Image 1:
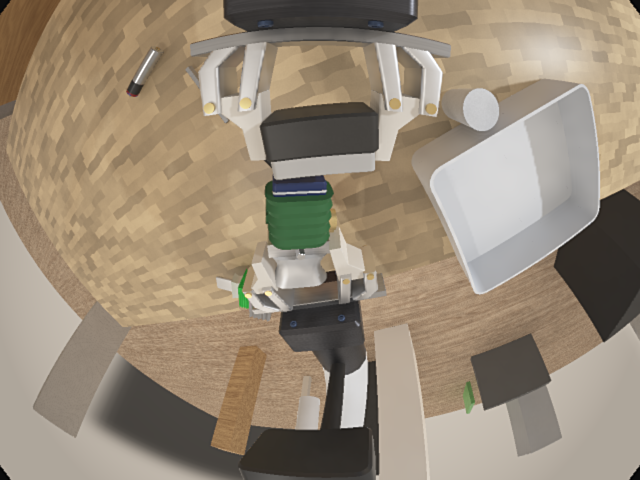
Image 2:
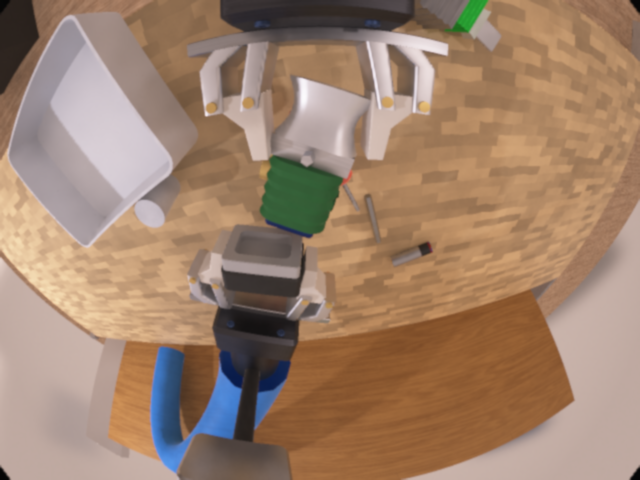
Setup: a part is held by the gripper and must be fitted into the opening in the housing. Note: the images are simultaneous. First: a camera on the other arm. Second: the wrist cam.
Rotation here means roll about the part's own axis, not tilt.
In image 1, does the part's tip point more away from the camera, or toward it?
toward

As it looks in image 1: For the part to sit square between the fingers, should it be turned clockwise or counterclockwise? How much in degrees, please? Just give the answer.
clockwise, 10°

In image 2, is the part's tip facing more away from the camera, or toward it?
away

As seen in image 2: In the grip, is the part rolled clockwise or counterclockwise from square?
clockwise
